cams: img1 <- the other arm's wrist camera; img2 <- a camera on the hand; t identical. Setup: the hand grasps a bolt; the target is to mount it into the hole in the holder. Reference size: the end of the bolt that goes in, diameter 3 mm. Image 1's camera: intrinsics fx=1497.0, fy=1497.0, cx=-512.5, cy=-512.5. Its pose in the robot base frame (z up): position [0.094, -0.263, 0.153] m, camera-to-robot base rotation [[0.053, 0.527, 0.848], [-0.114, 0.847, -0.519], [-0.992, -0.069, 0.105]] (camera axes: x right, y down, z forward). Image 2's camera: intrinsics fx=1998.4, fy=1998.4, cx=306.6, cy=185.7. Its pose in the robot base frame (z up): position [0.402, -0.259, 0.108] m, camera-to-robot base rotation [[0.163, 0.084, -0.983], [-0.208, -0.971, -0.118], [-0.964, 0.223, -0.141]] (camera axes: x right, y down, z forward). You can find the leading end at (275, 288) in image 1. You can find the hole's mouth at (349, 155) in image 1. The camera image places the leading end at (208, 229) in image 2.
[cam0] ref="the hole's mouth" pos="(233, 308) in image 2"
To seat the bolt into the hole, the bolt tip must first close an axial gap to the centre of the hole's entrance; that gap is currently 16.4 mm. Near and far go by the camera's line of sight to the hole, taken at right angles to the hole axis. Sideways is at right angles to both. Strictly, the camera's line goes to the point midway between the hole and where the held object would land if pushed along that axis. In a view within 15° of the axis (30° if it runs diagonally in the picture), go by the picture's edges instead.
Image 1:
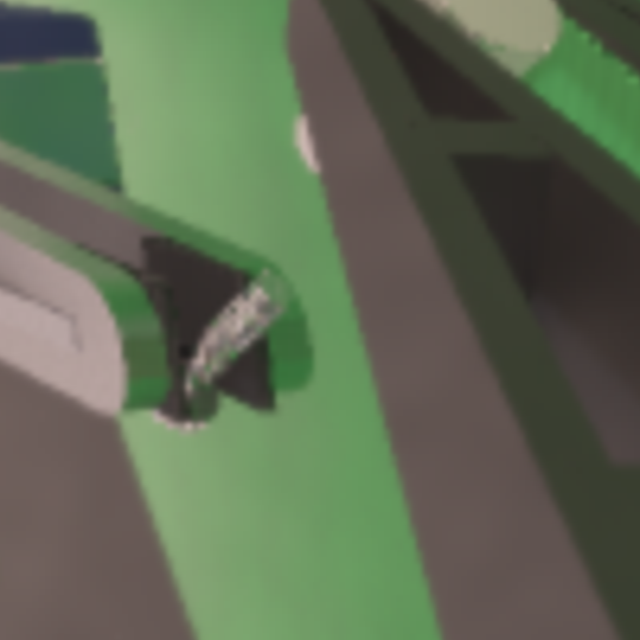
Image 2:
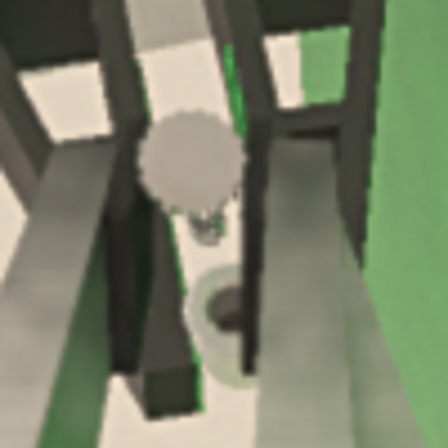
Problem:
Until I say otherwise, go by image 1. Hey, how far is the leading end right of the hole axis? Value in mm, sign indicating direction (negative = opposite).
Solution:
2.6
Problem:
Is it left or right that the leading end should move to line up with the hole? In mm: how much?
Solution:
left, 2.6 mm
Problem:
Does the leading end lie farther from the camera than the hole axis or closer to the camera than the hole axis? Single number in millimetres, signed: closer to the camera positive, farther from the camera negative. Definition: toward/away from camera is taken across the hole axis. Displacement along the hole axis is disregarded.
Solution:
3.0
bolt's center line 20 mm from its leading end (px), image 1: (189, 376)
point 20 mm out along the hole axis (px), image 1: (251, 260)
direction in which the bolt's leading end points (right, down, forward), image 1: [0.08, -0.76, -0.64]
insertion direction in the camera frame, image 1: [0.08, -0.76, -0.64]
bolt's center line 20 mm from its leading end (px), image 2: (195, 173)
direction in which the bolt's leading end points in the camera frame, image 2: [0.00, 0.21, 0.98]
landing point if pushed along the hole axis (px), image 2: (217, 265)
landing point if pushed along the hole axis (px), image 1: (359, 203)
